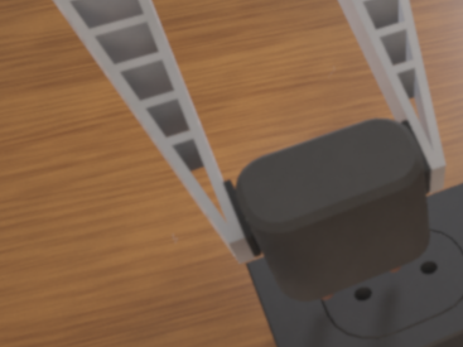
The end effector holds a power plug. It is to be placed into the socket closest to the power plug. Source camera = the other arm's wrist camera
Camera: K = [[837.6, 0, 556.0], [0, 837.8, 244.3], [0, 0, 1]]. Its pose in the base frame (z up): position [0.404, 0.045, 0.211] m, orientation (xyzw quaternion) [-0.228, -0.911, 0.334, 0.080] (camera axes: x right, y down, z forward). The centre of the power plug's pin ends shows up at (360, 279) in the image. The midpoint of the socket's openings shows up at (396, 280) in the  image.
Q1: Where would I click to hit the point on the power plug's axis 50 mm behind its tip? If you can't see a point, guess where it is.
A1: (332, 179)
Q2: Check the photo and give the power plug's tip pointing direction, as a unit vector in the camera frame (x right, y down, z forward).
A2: [-0.09, 0.47, 0.88]
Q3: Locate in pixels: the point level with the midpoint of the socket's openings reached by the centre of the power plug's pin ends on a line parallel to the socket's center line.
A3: (362, 285)
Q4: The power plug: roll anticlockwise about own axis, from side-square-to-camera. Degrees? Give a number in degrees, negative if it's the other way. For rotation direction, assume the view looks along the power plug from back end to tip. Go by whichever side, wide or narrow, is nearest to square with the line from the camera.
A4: 8
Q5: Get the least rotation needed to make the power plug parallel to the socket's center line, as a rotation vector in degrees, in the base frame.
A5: [13, -1, 0]
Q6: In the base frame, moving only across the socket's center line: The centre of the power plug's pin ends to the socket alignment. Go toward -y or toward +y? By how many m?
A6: +y, 0.0027 m
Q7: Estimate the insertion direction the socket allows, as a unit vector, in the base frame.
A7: [0.00, 0.00, -1.00]
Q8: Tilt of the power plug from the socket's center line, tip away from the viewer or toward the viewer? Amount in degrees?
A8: away, 13 degrees
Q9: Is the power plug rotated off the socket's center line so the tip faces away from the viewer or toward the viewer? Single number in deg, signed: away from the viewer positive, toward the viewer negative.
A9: 13
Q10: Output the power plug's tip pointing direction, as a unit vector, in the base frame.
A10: [-0.02, -0.23, -0.97]
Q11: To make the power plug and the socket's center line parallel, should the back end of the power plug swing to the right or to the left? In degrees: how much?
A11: left, 1 degree
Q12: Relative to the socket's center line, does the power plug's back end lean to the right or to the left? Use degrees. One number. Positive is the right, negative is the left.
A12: 1
